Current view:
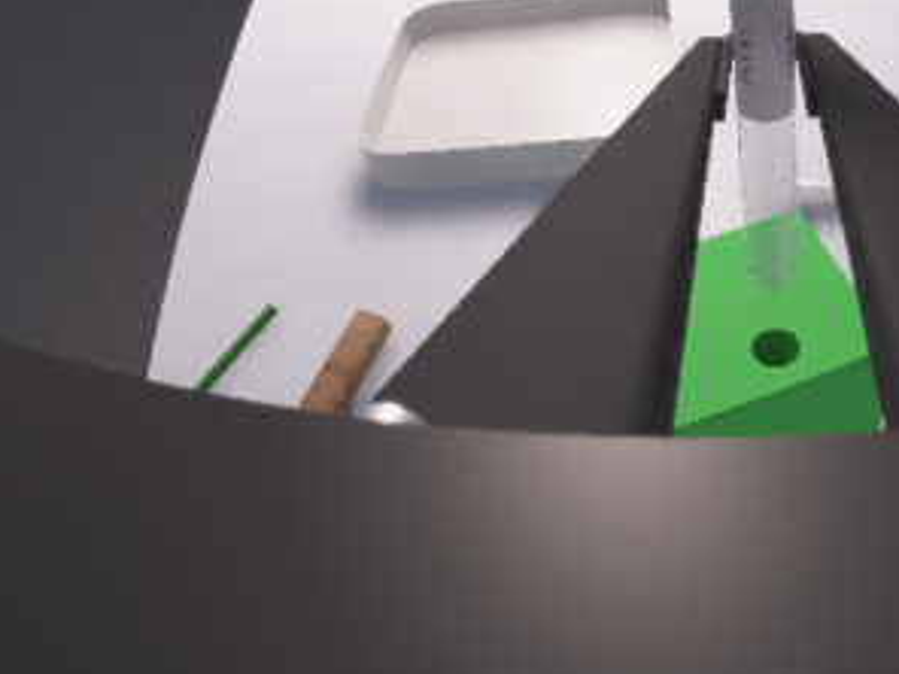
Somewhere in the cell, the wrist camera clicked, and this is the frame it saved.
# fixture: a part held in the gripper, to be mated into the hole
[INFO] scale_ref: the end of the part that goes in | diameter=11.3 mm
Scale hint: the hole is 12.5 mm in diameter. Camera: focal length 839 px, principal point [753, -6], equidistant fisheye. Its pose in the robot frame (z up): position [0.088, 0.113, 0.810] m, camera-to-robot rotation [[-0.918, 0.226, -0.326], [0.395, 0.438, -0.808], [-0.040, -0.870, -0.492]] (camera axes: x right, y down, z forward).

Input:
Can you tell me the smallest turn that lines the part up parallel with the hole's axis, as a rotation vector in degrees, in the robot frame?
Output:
[0, 0, 0]
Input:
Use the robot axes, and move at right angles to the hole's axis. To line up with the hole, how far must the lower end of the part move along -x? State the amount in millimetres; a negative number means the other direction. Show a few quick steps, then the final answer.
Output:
Move right ≈ 0.2 mm, along [-0.92, 0.39, 0.00]
Move farther from the camera ≈ 5.4 mm, along [-0.39, -0.92, 0.00]
x: 0.2 × -0.92 + 5.4 × -0.39 = -2.3 mm
Final answer: 2.3
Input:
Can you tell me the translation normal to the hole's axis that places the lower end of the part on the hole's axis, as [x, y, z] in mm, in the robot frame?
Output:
[-2.2, -4.9, 0.0]
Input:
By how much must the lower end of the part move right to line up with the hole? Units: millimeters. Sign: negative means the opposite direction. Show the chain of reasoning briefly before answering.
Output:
Lower end at [773, 288], hole at [776, 348]
Gap along the axis ≈ 30.6 mm
Pushed straight in, it lands at [776, 364]
Its miss has a component of 0.7 px left
Scale that way ≈ 3.92 px/mm
Offset = 0.7 / 3.92 = 0.2 mm
Final answer: 0.2
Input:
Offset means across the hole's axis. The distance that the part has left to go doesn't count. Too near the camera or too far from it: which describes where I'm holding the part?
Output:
Too near the camera.
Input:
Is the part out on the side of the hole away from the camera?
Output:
No
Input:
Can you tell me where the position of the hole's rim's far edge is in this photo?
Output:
[775, 329]
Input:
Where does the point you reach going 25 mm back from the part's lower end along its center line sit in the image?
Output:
[770, 212]
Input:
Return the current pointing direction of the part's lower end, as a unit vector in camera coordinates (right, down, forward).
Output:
[0.04, 0.87, 0.50]
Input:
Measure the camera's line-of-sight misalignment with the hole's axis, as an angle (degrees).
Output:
36
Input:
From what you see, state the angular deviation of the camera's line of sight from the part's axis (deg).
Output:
40
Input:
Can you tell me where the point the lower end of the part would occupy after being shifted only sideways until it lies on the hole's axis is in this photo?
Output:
[773, 271]
